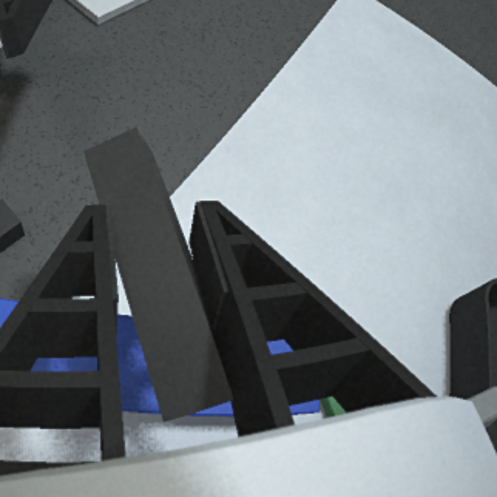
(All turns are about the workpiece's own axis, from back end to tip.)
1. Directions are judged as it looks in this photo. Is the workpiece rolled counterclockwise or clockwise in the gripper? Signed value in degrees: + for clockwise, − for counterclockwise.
-24

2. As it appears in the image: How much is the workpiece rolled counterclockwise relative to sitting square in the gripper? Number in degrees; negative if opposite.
+24

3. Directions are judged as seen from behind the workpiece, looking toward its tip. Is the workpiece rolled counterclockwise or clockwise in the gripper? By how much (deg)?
counterclockwise, 24 degrees

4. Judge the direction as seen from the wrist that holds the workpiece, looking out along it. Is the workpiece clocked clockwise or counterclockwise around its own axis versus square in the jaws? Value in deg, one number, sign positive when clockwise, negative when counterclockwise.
-24
